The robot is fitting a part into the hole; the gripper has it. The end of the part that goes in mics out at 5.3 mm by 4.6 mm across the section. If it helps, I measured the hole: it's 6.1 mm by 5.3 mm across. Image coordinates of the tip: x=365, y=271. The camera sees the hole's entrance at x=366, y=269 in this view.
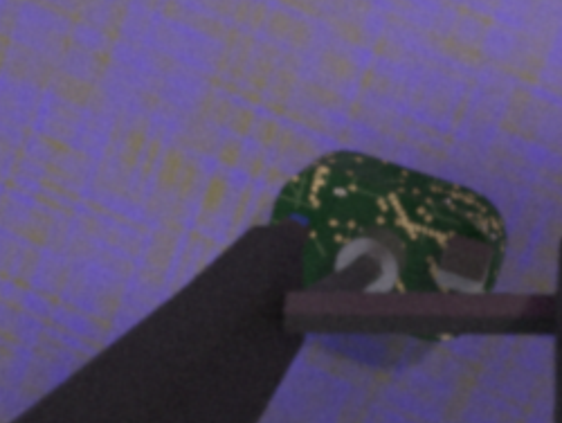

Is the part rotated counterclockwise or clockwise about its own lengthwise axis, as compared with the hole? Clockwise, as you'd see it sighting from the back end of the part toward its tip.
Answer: counterclockwise
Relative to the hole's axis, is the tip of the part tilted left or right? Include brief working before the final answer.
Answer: Tip at x=365, y=271
50 mm back along its center line: x=338, y=290
If it were straight, that would be at x=268, y=395
The difference has a component of 65.3 px right
At about 6.54 px/mm, that's 65.3 / 6.54 = 10.0 mm
Its back end leans asin(10.0 / 50) = 12° that way, so its tip points left
Answer: left
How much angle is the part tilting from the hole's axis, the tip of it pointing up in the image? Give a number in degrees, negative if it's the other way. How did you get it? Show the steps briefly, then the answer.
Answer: Tip at x=365, y=271
50 mm back along its center line: x=338, y=290
If it were straight, that would be at x=268, y=395
The difference has a component of 99.0 px up in the image
At about 6.48 px/mm, that's 99.0 / 6.48 = 15.3 mm
Its back end leans asin(15.3 / 50) = 18° that way, so its tip points down in the image
Answer: -18
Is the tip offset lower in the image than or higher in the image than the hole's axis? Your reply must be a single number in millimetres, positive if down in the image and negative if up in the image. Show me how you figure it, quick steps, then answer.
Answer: Tip at x=365, y=271, hole at x=366, y=269
Gap along the axis ≈ 1.0 mm
Pushed straight in, it lands at x=366, y=269
Its miss has a component of 0.5 px down in the image
Scale that way ≈ 4.97 px/mm
Offset = 0.5 / 4.97 = 0.1 mm
Answer: 0.1
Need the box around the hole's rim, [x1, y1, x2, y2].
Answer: [352, 254, 380, 283]
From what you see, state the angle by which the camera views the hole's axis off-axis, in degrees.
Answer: 26
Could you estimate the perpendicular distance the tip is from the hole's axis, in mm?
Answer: 0.1
